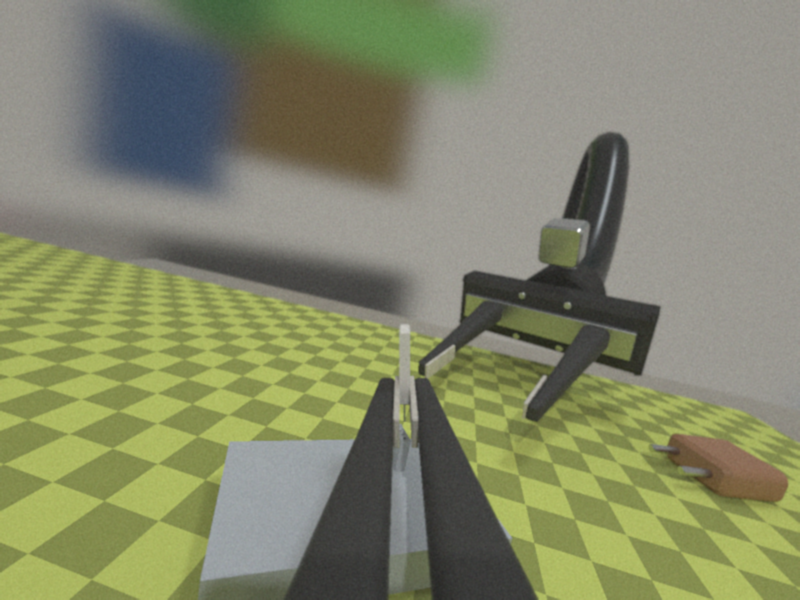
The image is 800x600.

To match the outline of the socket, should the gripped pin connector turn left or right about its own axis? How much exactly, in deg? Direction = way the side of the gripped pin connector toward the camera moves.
Right, 18.8 degrees

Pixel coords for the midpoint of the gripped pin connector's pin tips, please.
(404, 416)

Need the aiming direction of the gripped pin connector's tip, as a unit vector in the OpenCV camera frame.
[0.00, 0.98, 0.18]

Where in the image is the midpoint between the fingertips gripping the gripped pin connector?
(404, 387)

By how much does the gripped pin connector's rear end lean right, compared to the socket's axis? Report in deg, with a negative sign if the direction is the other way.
-11.0

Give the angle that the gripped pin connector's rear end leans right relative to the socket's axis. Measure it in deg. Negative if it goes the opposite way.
-11.0

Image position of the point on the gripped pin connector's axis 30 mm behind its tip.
(404, 338)

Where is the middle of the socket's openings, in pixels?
(401, 432)

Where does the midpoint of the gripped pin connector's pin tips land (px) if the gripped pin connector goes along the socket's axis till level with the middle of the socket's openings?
(401, 431)

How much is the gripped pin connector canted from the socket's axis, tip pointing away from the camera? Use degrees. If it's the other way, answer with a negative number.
+1.7

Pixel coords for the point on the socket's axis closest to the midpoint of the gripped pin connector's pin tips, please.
(404, 416)

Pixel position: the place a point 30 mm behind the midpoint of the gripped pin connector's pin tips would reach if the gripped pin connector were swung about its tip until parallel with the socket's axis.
(420, 339)
